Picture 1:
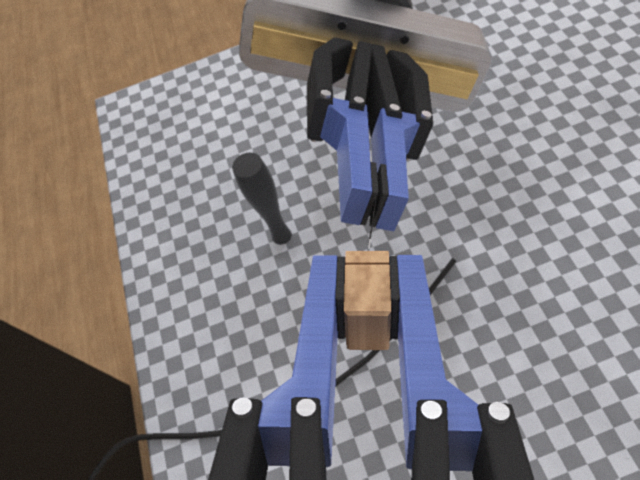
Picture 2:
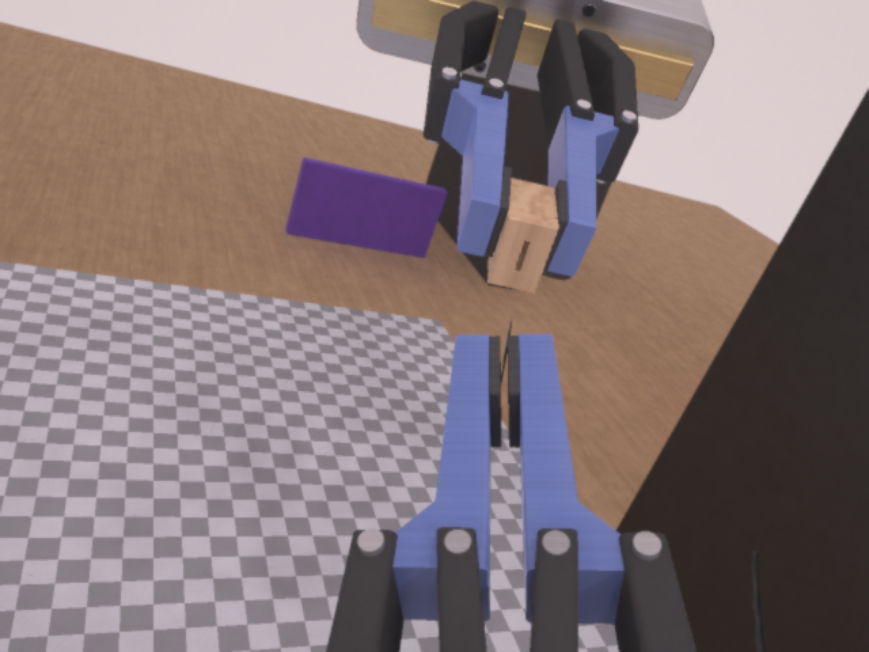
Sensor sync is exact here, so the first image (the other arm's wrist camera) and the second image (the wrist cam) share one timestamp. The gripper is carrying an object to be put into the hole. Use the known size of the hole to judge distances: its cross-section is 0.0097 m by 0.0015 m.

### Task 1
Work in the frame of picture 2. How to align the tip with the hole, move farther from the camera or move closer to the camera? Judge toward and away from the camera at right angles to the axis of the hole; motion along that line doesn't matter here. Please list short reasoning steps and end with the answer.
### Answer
Picture 2: tip at (509, 332), hole at (522, 257)
Picture 1: tip at (367, 253), hole at (367, 271)
Let g be the gap along the axis, d the offset away from picture 2's camera, and s the offset to the right in picture 2
s ≈ -3.9 mm
In picture 2 it looks 19.5 mm out along the axis: 0.54 g + 0.84 d + 0.02 s = 19.5
In picture 1 it looks 6.6 mm out along the axis: 0.79 g - 0.58 d + 0.18 s = 6.6
Solving: g = 17.9 mm, d = 11.8 mm
Answer: Closer
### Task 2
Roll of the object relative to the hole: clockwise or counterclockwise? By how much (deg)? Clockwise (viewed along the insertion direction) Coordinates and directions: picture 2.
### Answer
Counterclockwise, 6°
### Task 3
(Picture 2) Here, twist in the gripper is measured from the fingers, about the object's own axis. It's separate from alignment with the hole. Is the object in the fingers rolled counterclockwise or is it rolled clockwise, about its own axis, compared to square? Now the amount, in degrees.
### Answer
Clockwise, 11°
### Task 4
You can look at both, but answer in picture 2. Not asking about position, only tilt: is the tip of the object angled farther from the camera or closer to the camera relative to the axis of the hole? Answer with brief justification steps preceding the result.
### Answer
If it were straight, the object would be seen about 38° from end-on
It's seen about 21° from end-on
Its back end leans 38 - 21 = 17° closer to the camera, so its tip points farther from the camera
Answer: Farther
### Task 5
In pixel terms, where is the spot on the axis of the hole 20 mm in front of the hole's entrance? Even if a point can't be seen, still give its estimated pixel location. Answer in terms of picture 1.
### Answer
(366, 226)
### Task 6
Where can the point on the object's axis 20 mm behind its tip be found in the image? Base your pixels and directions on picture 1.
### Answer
(374, 206)
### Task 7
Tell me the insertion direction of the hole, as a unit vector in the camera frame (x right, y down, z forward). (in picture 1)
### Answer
[-0.05, 0.75, -0.65]
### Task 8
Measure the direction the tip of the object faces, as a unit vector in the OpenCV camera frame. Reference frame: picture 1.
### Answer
[-0.16, 0.90, -0.40]
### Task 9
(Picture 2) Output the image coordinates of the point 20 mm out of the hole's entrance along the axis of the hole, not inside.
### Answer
(523, 300)
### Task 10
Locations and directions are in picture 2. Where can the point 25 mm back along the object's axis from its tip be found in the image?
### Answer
(503, 370)
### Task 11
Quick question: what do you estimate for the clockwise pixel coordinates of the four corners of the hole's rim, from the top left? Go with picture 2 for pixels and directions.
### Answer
(524, 241), (530, 242), (519, 272), (514, 270)
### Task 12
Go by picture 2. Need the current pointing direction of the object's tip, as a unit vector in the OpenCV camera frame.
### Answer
[0.14, -0.34, 0.93]
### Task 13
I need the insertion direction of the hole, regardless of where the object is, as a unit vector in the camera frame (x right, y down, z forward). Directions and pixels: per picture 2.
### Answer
[0.07, -0.61, 0.79]
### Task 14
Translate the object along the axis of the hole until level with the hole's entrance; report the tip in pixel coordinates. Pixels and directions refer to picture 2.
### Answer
(508, 292)
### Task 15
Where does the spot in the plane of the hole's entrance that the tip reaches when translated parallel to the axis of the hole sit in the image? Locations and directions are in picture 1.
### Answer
(368, 292)
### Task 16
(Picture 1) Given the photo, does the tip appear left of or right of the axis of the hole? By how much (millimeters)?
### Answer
Right, 0.3 mm
